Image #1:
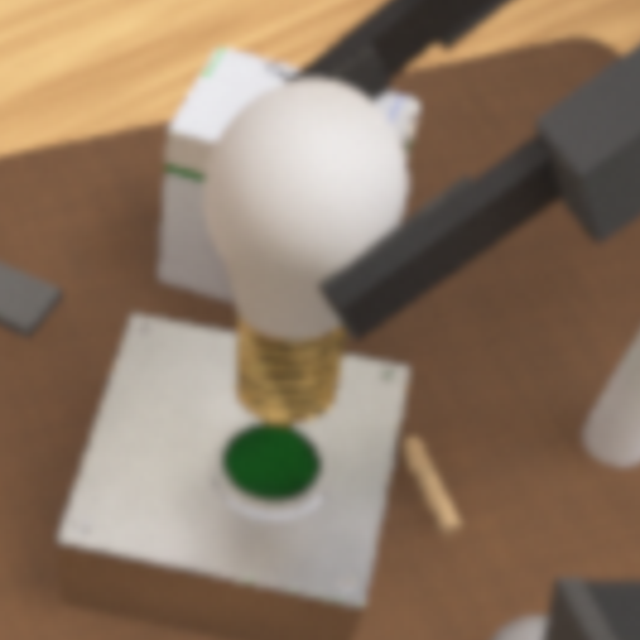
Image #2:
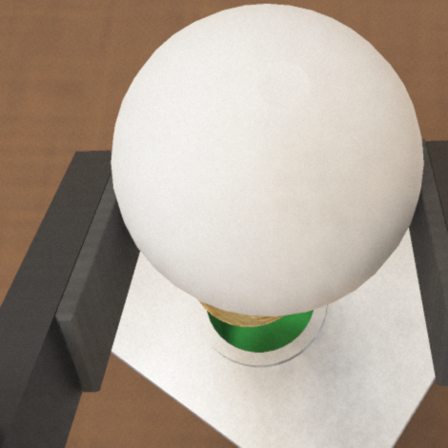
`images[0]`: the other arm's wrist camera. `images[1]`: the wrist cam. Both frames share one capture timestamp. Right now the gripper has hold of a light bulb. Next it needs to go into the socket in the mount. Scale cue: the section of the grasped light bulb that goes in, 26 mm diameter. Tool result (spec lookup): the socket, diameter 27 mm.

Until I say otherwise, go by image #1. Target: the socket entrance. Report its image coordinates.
(271, 461)
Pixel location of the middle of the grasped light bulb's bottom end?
(286, 392)
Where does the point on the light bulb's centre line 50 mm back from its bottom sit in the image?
(302, 206)
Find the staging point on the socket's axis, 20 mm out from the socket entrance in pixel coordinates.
(281, 410)
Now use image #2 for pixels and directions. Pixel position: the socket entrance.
(260, 297)
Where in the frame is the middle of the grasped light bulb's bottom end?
(248, 268)
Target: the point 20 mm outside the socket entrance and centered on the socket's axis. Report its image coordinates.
(251, 275)
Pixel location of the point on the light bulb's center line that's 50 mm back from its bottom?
(266, 173)
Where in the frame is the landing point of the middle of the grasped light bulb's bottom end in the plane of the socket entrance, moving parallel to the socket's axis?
(260, 298)
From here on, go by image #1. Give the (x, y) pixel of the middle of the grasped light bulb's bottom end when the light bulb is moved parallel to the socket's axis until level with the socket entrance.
(272, 461)
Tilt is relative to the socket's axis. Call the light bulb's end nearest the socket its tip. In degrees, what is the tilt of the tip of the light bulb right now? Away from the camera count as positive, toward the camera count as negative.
-8°
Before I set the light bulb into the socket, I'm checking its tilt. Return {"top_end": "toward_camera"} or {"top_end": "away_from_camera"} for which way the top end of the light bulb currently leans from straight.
{"top_end": "away_from_camera"}
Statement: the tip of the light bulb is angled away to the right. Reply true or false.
true
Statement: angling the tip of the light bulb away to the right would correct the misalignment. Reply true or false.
false
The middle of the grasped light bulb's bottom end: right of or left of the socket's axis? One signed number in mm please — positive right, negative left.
0.2
